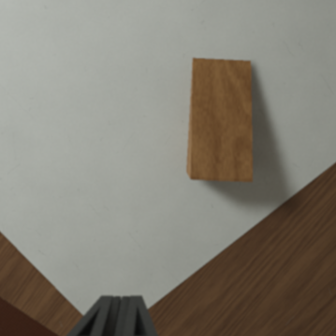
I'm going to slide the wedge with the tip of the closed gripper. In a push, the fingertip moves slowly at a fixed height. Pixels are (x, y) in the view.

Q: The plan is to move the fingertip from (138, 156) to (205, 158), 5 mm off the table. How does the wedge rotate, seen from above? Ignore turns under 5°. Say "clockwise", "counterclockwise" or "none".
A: counterclockwise
